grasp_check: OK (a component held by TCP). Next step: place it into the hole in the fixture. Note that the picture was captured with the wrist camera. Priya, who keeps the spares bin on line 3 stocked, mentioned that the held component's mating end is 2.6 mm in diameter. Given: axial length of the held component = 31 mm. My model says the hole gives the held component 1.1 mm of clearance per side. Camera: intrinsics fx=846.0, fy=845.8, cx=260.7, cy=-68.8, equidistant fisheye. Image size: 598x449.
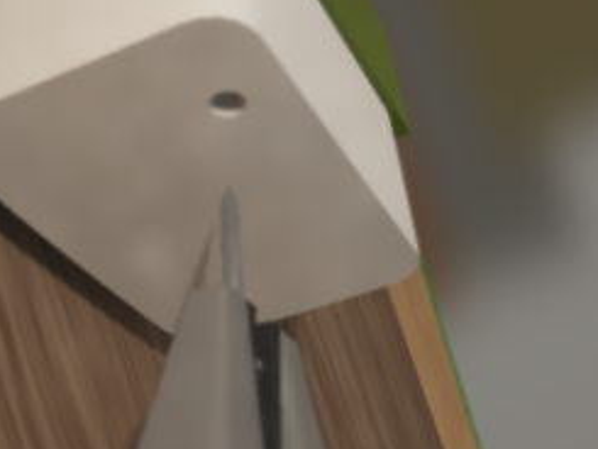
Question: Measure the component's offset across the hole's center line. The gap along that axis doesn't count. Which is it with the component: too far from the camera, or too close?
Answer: Too far from the camera, 13.9 mm.
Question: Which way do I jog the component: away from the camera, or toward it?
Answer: toward
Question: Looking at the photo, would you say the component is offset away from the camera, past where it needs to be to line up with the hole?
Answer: Yes
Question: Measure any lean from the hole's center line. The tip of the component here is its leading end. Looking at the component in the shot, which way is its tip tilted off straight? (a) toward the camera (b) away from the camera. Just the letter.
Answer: b
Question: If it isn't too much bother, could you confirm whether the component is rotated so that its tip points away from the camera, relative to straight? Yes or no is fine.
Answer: Yes
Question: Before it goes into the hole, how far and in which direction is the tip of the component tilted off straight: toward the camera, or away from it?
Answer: 6.1° away from the camera
